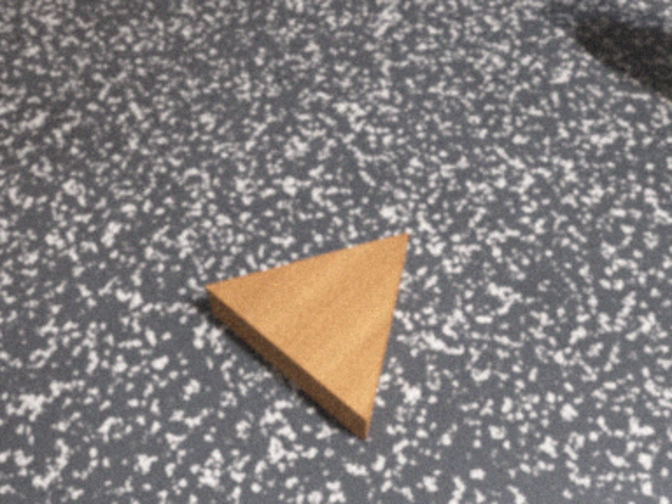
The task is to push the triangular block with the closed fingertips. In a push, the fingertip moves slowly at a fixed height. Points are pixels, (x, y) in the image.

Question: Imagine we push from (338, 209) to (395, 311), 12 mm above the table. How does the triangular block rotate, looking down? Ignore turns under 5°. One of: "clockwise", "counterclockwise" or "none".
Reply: clockwise
